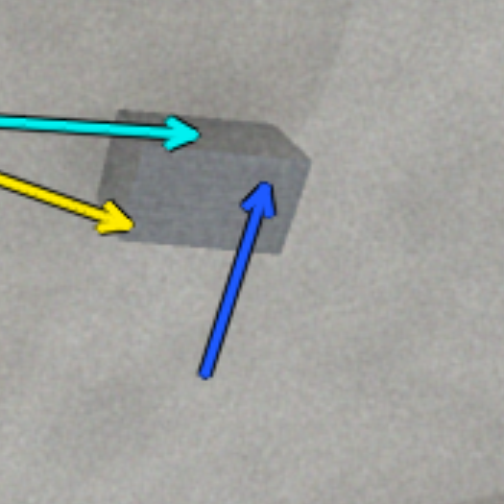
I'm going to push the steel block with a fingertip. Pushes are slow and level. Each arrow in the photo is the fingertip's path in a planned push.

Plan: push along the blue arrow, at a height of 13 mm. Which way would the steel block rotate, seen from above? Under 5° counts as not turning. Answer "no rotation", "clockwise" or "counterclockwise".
counterclockwise
